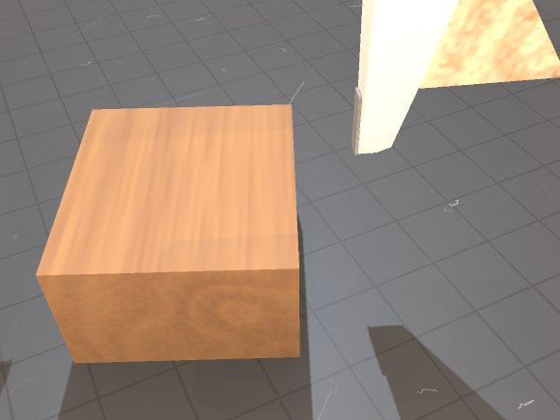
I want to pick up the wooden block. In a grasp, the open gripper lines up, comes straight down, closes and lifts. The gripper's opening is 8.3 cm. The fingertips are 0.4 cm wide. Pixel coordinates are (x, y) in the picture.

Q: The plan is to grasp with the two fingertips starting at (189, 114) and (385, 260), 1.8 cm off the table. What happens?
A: It slips out as the fingers close.
